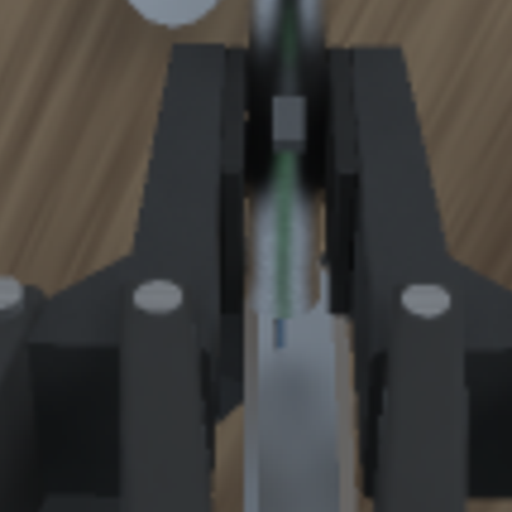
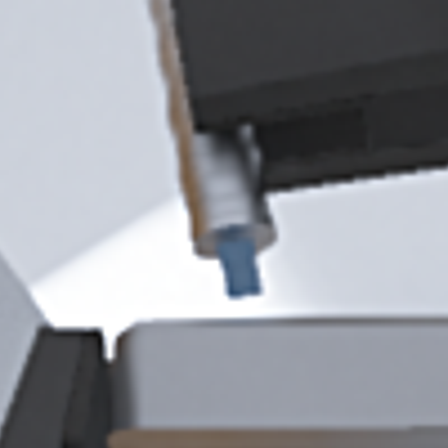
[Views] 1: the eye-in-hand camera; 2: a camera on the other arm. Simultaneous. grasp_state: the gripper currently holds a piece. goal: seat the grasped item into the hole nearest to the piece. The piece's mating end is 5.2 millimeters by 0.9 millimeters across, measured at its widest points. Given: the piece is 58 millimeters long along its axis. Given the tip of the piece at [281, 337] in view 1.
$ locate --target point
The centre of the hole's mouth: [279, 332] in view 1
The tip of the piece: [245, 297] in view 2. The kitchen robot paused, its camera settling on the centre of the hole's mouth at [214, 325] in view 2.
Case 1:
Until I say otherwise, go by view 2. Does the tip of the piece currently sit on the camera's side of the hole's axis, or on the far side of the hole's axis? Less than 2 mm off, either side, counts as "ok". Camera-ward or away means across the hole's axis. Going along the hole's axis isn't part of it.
ok

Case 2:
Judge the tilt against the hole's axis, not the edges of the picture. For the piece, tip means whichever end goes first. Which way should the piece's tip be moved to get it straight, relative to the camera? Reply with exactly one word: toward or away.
away

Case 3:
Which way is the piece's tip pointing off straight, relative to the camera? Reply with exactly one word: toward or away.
toward

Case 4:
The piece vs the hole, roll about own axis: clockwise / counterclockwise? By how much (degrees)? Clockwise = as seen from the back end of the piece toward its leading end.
Can't tell exactly from this view: somewhere between 21° clockwise and 10° counterclockwise. I'd look again from closer, or from another side.

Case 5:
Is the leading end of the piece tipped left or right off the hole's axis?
Right
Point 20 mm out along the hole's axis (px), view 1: [272, 238]
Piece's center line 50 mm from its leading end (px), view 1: [288, 16]
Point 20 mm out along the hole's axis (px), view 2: [217, 192]
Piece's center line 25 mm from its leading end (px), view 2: [214, 144]
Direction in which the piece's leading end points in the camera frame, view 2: [0.19, 0.88, -0.44]
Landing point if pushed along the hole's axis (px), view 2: [244, 326]
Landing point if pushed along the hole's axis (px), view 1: [282, 355]

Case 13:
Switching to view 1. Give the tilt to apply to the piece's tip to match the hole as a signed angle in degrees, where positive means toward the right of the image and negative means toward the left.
+4°

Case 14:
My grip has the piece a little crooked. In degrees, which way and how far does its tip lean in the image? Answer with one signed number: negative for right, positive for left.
4°

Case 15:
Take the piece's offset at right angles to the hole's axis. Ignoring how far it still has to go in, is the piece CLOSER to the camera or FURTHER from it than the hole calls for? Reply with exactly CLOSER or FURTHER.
CLOSER

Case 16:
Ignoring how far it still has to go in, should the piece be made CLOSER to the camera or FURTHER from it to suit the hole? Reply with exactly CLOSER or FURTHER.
FURTHER
